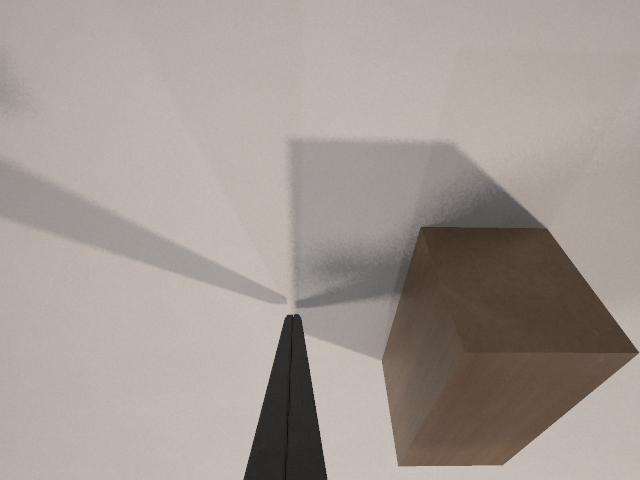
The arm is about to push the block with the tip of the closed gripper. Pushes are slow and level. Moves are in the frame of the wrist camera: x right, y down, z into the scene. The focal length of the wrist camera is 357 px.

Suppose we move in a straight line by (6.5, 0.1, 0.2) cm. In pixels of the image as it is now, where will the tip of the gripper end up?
(457, 318)

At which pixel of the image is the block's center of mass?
(465, 358)

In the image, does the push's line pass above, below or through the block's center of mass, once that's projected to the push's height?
Through it

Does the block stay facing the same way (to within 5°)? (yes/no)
yes
